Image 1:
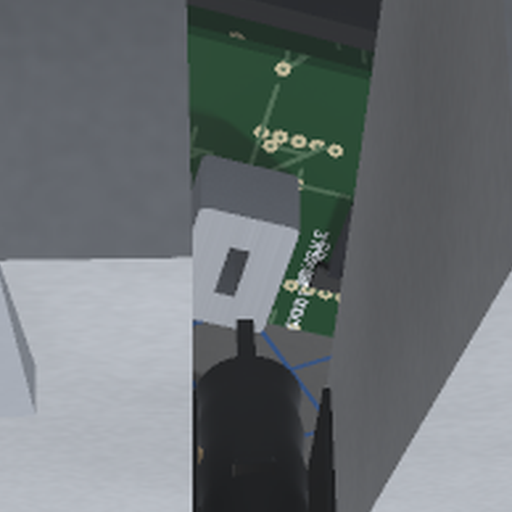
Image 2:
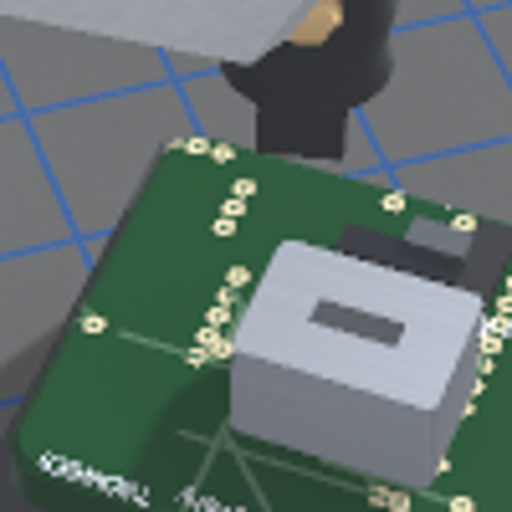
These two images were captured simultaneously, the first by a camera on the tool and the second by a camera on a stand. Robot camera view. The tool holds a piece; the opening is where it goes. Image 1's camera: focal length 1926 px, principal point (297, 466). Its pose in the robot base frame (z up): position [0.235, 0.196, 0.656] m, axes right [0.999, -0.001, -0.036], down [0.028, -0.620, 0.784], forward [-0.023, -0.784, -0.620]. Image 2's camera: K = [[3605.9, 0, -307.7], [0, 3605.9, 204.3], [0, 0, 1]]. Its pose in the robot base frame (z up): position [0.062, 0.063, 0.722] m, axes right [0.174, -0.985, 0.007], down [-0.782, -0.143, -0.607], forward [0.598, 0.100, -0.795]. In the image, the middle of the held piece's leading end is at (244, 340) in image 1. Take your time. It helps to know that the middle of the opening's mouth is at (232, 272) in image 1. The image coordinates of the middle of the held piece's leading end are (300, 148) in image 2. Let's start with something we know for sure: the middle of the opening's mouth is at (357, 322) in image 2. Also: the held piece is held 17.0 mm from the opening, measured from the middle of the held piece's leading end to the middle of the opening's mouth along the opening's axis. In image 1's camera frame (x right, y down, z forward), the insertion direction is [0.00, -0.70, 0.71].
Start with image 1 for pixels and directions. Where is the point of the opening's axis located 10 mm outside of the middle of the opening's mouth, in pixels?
(229, 330)

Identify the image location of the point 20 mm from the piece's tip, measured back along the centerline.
(252, 478)

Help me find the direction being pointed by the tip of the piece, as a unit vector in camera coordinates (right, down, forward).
[-0.06, -0.71, 0.70]

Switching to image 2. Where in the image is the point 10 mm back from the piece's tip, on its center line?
(306, 46)

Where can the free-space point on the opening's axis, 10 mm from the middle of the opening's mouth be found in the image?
(361, 235)

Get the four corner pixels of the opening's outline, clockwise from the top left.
(319, 297), (406, 324), (395, 347), (308, 321)

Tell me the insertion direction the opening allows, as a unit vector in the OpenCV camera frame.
[0.11, 0.65, 0.75]

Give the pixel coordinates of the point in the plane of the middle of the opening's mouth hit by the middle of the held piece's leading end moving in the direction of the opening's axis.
(295, 299)

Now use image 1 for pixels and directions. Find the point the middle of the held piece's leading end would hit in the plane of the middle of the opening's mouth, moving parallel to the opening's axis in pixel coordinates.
(247, 239)

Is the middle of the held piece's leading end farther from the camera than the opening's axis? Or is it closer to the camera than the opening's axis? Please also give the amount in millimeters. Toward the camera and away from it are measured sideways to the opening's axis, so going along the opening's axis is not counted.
Closer, 4.7 mm

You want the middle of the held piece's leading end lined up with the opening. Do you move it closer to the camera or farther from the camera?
Farther

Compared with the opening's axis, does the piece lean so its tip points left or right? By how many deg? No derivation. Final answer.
Left, 3°

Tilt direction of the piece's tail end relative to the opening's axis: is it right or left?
Right

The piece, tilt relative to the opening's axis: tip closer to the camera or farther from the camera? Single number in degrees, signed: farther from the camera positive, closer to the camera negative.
-1

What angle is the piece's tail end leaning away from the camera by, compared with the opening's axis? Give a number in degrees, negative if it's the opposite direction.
1

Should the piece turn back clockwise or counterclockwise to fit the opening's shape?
clockwise

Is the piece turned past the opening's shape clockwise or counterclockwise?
counterclockwise

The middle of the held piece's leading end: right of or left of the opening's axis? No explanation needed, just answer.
Right

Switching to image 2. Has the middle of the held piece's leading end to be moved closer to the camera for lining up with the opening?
Yes
